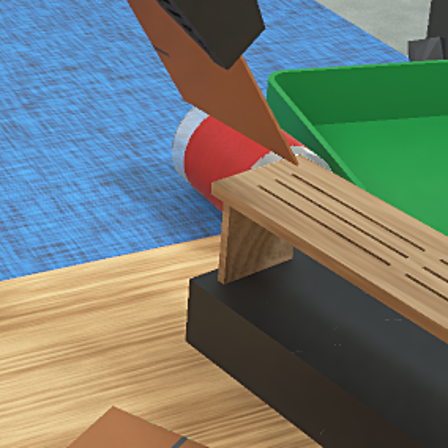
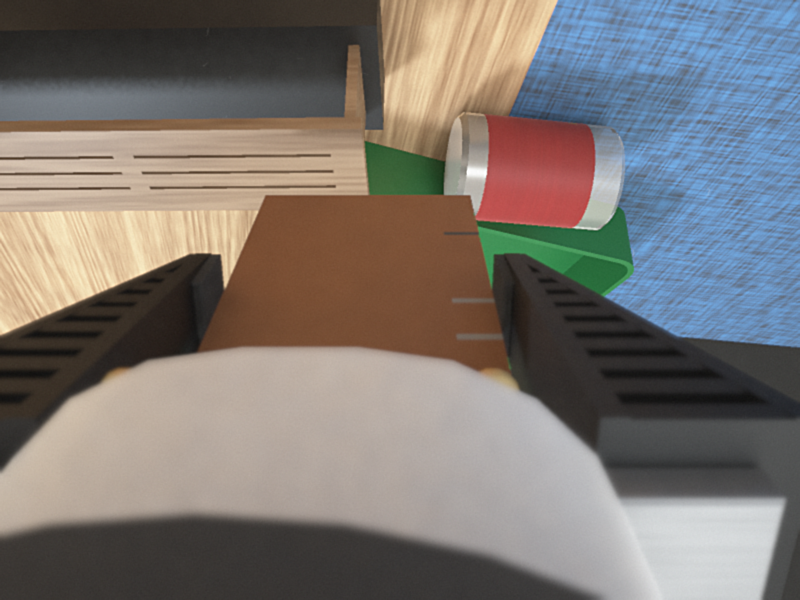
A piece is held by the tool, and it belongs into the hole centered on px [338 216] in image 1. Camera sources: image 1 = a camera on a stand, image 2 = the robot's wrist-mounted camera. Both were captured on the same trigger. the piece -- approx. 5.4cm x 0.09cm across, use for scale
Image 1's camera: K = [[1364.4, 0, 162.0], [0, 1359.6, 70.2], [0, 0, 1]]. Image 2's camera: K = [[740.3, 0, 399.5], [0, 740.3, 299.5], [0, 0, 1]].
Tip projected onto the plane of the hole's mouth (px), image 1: x=236, y=171
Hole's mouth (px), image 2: x=237, y=172
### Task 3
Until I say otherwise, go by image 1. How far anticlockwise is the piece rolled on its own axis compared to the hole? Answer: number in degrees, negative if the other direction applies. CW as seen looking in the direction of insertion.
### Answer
-1
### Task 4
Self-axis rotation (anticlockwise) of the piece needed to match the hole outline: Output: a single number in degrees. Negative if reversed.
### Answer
1
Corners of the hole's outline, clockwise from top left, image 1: x=275, y=181, x=279, y=180, x=406, y=255, x=403, y=256
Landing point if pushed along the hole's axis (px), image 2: x=369, y=155
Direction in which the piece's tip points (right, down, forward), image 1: [0.39, 0.68, 0.62]
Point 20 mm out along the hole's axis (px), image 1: x=345, y=154
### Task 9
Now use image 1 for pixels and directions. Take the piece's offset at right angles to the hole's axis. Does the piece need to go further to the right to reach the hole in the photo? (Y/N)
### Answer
Y
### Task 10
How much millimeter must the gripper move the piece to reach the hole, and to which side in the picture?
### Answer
31.2 mm to the right
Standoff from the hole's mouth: 13.7 mm
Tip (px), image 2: x=368, y=196
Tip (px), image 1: x=239, y=131
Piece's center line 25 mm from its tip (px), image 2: x=364, y=235
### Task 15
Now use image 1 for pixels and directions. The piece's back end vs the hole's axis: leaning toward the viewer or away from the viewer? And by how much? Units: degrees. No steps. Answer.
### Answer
23 degrees toward
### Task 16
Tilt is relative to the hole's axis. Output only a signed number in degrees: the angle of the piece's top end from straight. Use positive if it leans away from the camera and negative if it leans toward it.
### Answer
-23
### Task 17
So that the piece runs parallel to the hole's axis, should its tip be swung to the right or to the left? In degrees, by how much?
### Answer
23 degrees left
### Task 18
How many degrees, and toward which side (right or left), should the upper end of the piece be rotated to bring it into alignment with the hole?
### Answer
23° to the right
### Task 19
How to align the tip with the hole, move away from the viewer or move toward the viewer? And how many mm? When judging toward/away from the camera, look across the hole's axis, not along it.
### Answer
22.1 mm toward
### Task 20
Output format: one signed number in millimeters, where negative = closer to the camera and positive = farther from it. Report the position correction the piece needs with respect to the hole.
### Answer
-22.1
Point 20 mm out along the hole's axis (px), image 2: x=228, y=231
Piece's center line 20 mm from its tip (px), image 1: x=214, y=86
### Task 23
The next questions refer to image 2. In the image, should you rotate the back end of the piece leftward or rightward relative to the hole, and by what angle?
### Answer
Rightward, 5°
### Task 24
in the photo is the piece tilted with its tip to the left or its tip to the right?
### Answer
right
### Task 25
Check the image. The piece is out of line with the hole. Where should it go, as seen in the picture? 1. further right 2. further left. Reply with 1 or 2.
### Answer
2
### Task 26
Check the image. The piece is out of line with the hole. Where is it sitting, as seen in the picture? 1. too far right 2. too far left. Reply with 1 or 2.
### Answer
1
